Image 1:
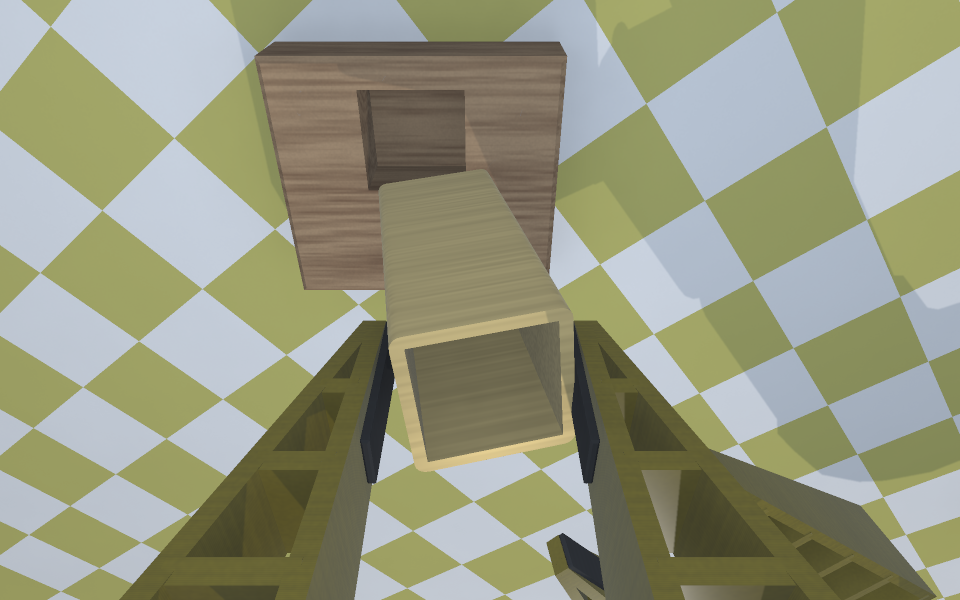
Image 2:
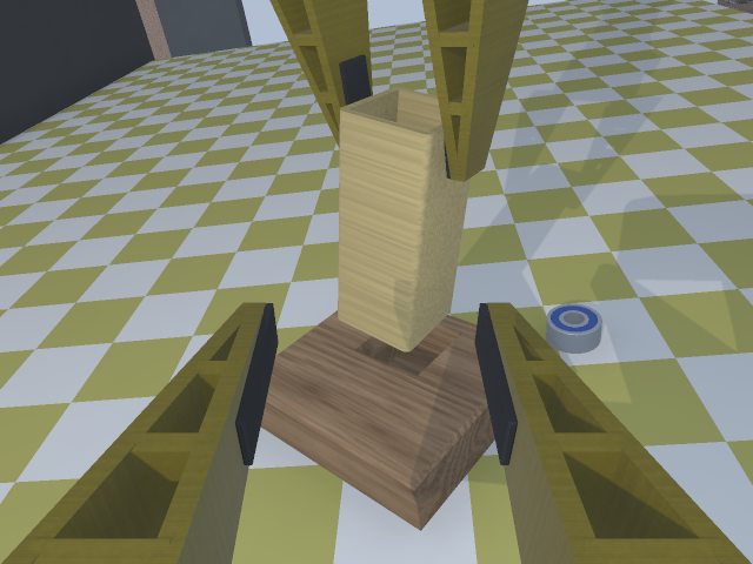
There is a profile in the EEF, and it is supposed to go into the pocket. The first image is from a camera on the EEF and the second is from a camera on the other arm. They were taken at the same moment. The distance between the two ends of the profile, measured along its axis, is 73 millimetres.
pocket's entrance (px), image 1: [414, 142]
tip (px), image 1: [440, 228]
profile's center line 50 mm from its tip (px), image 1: [468, 323]
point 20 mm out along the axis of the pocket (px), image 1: [407, 168]
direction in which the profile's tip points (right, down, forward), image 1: [-0.17, -0.50, 0.85]
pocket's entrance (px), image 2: [409, 341]
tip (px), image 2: [395, 313]
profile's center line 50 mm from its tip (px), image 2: [405, 183]
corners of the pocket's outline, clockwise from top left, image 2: [355, 349], [402, 310], [462, 332], [416, 376]
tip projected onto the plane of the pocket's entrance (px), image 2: [403, 370]
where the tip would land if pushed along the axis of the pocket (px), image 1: [445, 188]

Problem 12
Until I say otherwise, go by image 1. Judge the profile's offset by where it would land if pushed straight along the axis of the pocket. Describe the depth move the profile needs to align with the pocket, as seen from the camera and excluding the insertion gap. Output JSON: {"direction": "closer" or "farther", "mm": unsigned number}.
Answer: {"direction": "closer", "mm": 12.6}

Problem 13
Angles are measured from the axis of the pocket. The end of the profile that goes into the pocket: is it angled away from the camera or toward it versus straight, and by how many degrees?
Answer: Away from the camera, 7°

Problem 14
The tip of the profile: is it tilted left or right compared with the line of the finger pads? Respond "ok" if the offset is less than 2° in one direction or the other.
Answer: left

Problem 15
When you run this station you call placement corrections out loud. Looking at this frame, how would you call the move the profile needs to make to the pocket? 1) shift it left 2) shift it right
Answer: 1

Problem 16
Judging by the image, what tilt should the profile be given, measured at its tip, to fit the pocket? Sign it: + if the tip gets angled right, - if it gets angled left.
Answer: 9°

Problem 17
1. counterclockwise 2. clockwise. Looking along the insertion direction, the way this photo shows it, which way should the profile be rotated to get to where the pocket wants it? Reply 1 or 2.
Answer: 2

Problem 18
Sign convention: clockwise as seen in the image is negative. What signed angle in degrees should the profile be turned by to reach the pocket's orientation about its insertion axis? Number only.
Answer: -5

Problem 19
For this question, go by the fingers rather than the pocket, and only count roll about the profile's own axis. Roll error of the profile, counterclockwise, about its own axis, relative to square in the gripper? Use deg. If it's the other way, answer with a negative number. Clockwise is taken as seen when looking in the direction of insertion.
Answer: 6

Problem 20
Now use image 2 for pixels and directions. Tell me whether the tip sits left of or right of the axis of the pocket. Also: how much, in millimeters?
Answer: left, 3.8 mm
